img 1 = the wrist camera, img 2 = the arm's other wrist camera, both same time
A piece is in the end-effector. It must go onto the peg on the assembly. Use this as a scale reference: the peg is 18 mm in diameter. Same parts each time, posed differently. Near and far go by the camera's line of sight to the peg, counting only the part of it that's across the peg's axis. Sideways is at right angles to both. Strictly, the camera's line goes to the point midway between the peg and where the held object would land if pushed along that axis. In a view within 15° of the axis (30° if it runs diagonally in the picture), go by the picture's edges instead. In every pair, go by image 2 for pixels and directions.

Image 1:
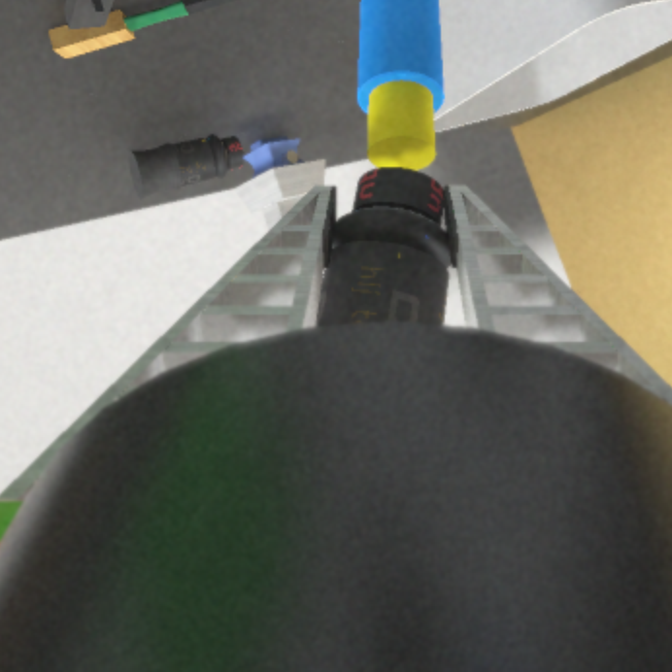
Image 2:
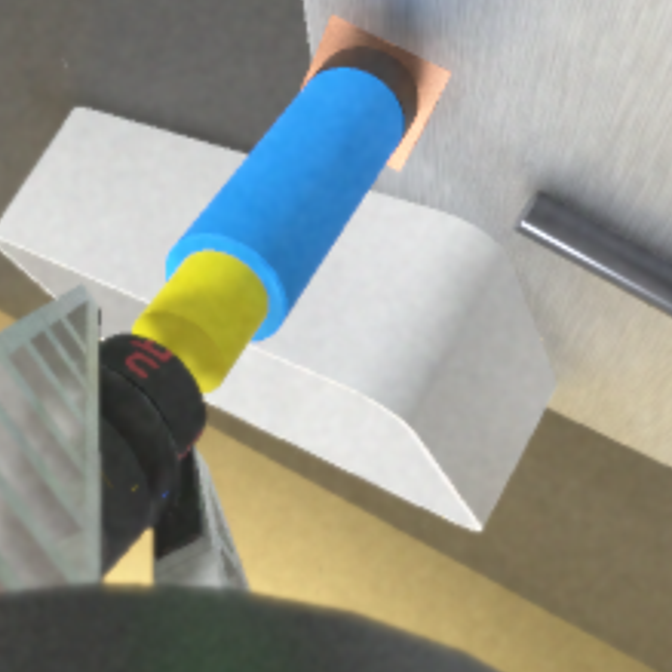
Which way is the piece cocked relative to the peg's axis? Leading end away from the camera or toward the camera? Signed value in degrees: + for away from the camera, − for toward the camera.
5
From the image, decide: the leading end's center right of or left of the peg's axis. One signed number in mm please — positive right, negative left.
-0.2
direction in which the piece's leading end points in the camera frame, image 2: [0.56, -0.45, 0.69]
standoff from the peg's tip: 10.3 mm

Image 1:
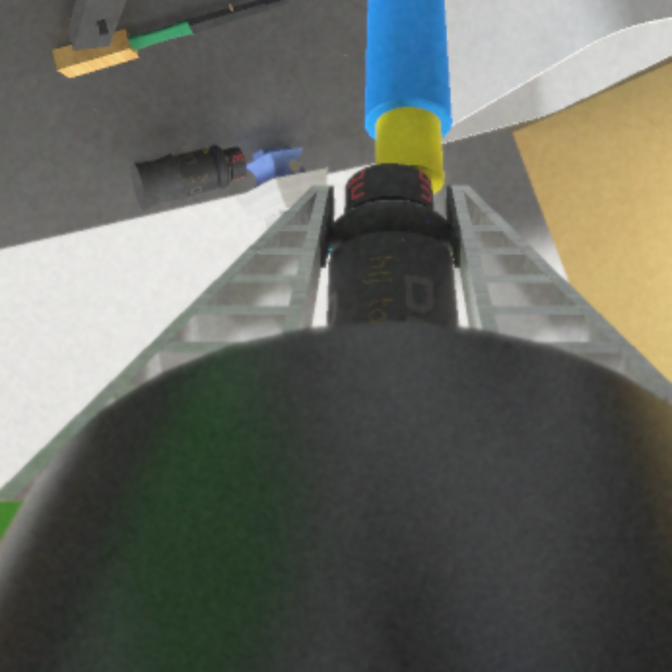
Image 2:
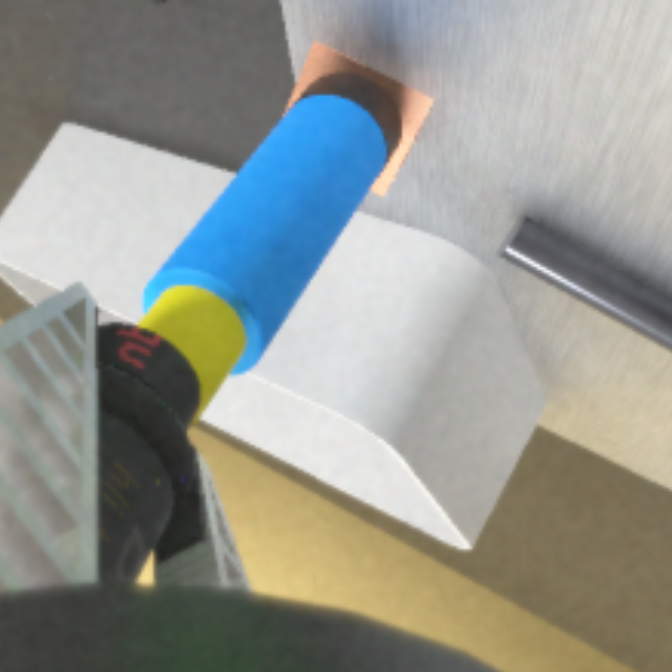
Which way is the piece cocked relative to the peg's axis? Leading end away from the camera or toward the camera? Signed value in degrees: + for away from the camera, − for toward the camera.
5
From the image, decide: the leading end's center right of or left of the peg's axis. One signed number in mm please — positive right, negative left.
-3.5
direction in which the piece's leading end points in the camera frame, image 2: [0.39, -0.58, 0.72]
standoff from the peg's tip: 3.4 mm

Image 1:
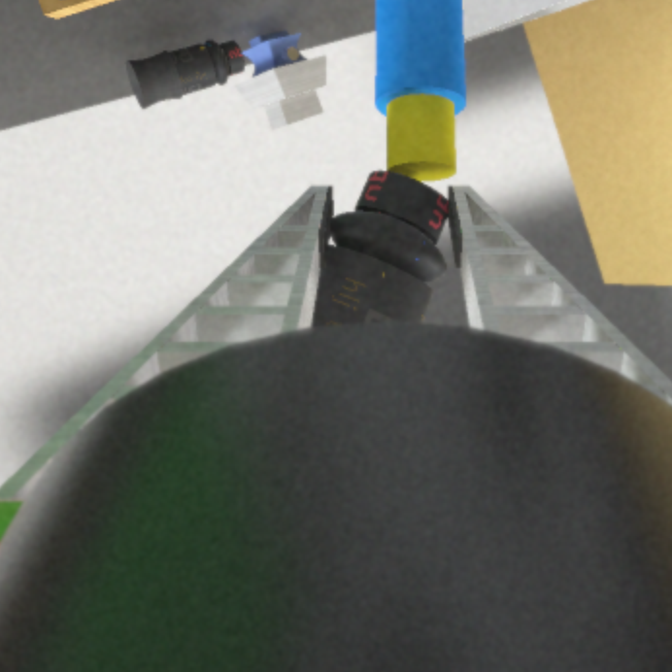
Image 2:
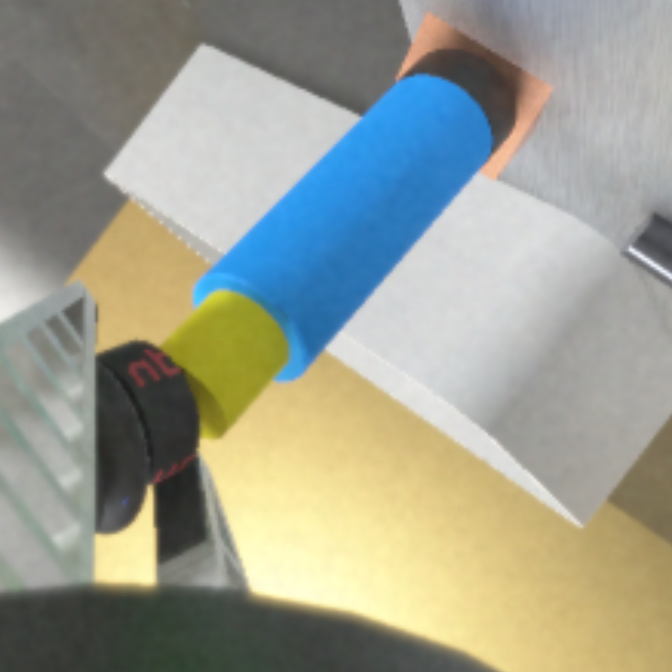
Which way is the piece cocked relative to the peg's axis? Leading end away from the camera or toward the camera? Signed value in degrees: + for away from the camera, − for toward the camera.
11
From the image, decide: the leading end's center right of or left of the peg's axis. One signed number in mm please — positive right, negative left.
-2.7
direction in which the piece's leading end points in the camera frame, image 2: [0.78, -0.27, 0.57]
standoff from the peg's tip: 4.8 mm
